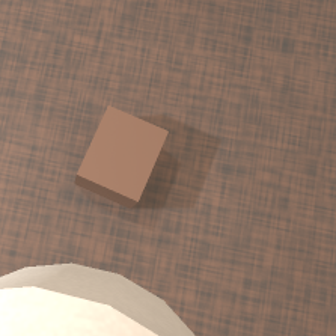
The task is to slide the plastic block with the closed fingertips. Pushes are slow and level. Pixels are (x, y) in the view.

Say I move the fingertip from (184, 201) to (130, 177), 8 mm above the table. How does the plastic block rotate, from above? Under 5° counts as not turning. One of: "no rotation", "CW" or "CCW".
CW
